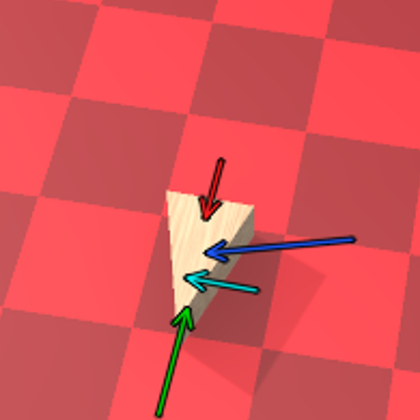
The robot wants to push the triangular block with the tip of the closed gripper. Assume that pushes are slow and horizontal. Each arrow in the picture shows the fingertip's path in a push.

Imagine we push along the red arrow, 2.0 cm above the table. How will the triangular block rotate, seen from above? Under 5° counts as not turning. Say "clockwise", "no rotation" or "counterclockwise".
no rotation
